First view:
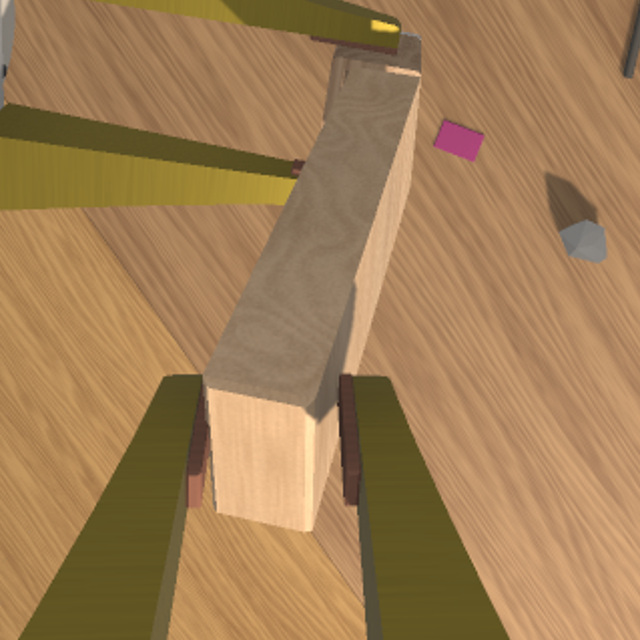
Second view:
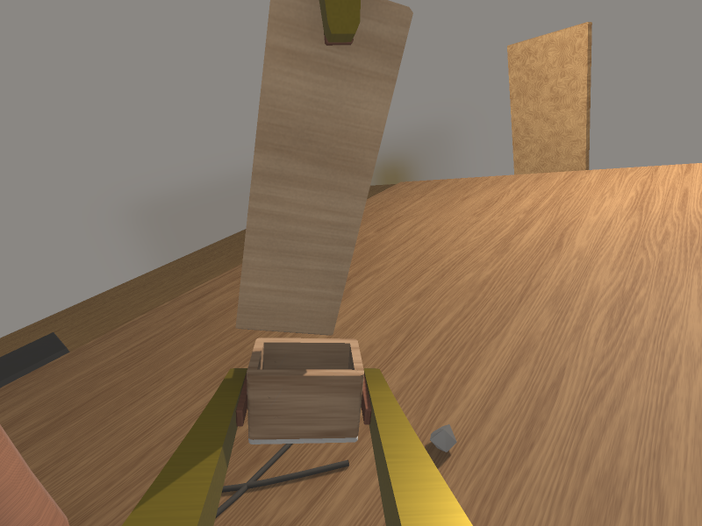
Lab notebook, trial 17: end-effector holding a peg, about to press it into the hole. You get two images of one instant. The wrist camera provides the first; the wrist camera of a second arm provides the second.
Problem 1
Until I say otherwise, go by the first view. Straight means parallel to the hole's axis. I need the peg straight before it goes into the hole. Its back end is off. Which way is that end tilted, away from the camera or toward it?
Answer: Away from the camera.
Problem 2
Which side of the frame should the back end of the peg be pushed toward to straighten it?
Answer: Right
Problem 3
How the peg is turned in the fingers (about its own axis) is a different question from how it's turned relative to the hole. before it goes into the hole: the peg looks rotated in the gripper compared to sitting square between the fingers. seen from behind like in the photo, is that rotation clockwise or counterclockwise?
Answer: counterclockwise
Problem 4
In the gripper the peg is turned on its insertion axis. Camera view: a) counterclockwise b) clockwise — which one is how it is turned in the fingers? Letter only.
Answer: a
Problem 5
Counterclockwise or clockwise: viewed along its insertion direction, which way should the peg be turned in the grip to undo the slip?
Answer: It should be turned clockwise in the grip.
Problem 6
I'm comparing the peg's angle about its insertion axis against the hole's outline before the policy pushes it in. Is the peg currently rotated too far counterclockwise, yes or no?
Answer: Yes.
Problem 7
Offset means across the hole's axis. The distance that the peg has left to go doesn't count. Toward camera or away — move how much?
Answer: 9.0 mm away from the camera.
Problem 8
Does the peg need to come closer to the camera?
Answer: No.
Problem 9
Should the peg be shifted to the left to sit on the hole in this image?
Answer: Yes
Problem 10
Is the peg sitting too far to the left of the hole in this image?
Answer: No
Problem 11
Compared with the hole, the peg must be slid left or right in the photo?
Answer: Left
